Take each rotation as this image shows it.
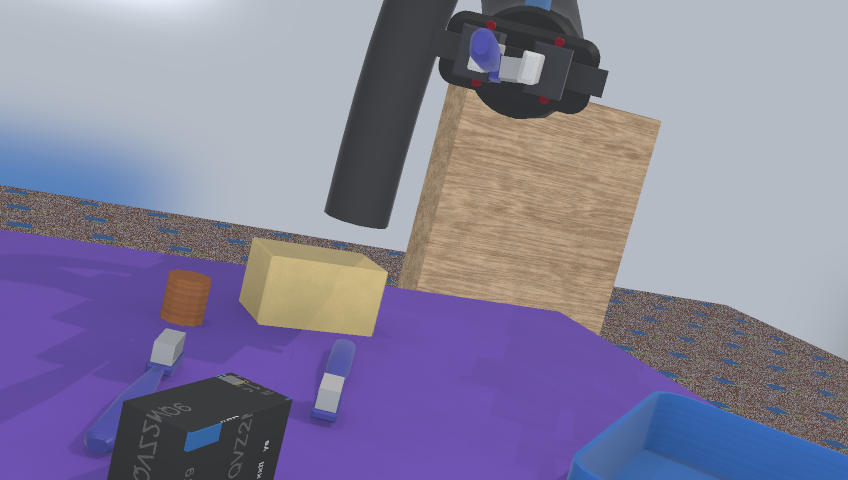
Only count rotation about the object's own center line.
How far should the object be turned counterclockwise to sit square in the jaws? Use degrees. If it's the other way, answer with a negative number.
-7
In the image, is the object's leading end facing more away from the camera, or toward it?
Toward
